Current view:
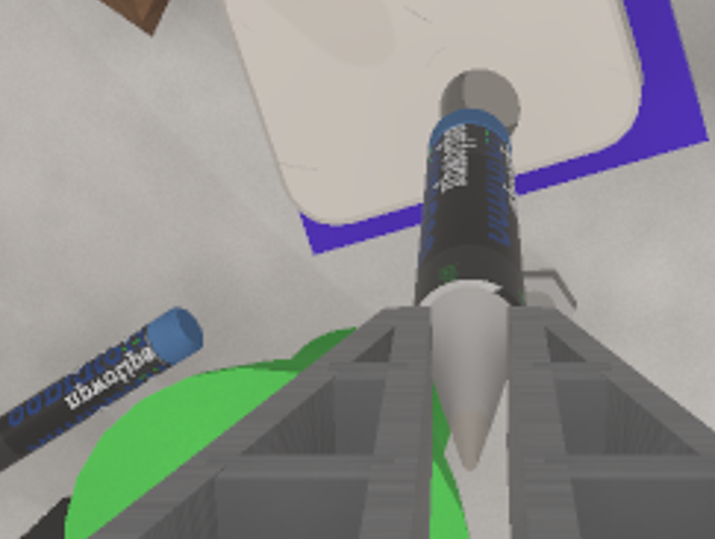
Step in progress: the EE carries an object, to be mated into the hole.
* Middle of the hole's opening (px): (479, 109)
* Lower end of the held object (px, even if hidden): (469, 146)
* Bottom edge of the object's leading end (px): (469, 179)
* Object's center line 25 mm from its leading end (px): (469, 203)
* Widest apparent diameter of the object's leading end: 69 px
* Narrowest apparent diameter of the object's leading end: 65 px
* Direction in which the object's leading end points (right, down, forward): [0.00, -0.36, 0.93]
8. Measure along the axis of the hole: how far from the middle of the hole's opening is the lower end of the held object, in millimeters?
Unclear when looking along the axis: probably 1 to 23 mm. A look from the side would help.
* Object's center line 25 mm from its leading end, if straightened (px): (444, 175)
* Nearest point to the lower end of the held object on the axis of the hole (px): (469, 119)
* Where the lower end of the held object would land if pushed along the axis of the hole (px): (480, 134)
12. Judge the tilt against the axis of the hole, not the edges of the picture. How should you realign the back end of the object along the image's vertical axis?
Tilt it up
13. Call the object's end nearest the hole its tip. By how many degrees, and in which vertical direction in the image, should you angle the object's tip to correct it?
9° down
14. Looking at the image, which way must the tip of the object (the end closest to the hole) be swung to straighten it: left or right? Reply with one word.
right
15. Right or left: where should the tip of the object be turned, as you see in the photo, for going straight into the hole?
right
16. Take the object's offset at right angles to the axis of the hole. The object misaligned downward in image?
Yes
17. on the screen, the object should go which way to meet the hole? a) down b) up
b
